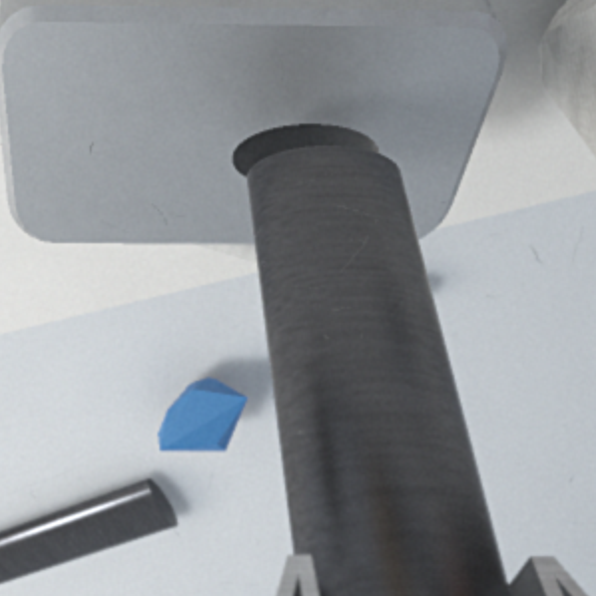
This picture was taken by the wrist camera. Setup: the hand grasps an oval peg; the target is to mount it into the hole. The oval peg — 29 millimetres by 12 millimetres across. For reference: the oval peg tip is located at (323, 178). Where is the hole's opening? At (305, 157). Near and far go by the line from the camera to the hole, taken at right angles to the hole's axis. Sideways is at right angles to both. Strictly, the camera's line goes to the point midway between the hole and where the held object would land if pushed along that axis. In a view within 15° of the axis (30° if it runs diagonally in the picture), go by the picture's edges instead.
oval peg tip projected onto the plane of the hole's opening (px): (312, 131)
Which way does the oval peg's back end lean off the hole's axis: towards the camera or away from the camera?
away
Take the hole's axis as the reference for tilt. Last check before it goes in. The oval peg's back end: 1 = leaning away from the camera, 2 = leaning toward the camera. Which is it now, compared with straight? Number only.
1
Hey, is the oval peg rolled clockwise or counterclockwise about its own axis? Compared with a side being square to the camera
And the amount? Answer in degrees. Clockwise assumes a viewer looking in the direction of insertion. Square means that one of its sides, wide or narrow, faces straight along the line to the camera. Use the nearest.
clockwise, 24°
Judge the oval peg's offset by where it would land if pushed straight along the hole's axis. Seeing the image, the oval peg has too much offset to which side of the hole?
The right
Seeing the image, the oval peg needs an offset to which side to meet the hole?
The left
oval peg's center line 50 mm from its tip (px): (362, 376)
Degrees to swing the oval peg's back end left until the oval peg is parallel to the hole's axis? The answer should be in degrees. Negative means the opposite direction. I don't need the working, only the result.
-1
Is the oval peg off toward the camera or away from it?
toward
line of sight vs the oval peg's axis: 35°
